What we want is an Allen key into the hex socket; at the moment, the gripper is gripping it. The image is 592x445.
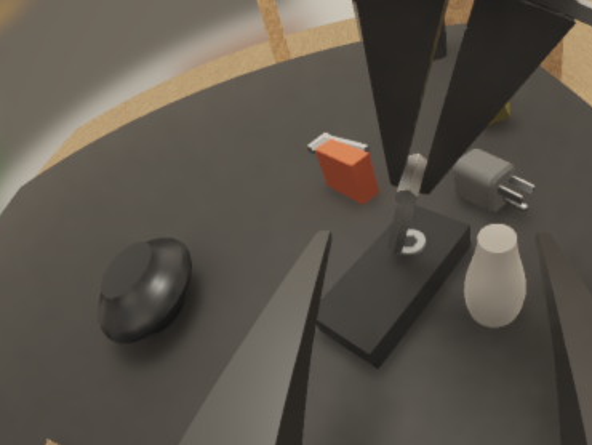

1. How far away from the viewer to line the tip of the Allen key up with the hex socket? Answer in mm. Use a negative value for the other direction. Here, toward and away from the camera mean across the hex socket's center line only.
6.8

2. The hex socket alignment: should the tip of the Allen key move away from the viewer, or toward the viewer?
Away

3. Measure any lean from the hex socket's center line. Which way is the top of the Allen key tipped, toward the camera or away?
toward

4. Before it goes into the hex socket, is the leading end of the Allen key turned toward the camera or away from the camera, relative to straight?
away

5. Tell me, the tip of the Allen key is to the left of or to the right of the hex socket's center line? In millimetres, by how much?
Left, 8.1 mm

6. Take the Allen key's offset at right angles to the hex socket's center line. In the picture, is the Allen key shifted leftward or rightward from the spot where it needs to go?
It's shifted leftward.

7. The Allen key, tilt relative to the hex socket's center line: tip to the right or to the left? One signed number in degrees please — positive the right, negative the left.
-17.8

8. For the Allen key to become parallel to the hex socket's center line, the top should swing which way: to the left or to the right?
Left
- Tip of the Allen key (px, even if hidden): (395, 247)
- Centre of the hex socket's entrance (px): (409, 240)
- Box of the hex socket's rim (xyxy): [401, 235, 417, 246]
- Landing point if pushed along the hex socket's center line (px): (397, 253)
